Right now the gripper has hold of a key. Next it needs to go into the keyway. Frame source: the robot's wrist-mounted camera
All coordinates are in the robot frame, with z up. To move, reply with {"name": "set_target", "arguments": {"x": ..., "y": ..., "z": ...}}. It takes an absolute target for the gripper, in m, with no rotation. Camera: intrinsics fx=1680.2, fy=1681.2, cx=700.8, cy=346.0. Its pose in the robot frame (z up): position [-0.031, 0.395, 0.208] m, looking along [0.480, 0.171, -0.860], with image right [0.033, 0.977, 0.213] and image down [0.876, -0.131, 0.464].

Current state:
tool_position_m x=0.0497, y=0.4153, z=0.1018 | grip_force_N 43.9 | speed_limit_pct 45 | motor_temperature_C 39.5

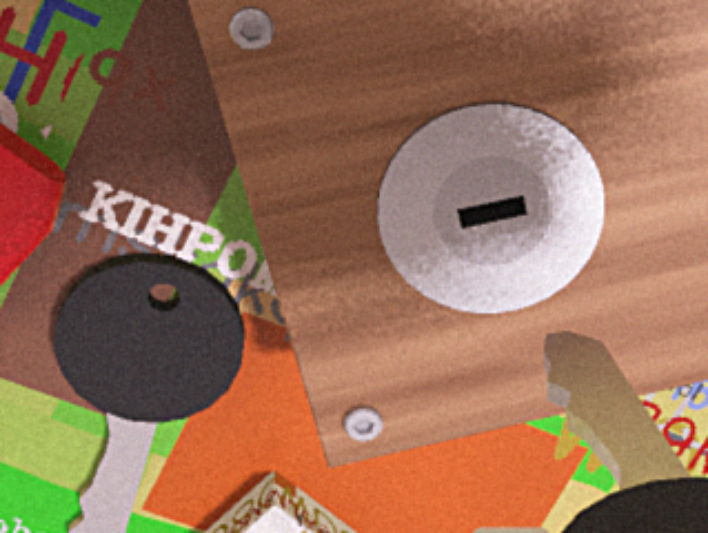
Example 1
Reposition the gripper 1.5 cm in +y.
{"name": "set_target", "arguments": {"x": 0.0497, "y": 0.4303, "z": 0.1018}}
